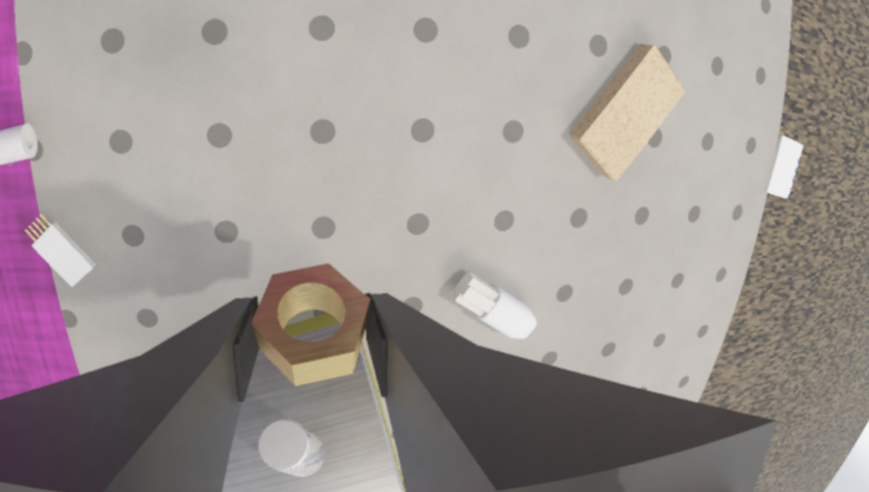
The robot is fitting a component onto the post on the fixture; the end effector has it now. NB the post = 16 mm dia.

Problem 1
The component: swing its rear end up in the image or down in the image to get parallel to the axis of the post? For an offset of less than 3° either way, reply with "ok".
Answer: down

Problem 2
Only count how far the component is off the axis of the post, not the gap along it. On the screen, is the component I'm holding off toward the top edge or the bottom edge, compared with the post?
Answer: top

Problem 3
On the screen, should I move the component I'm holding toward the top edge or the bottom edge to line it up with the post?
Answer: bottom
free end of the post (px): [282, 444]
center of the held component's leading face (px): [313, 336]
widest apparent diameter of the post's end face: 48 px
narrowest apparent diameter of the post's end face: 47 px
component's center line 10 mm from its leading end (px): [311, 318]
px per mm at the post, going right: 3.3
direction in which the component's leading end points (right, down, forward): [0.01, 0.61, 0.79]
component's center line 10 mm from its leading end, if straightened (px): [304, 322]
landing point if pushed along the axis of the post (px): [327, 360]
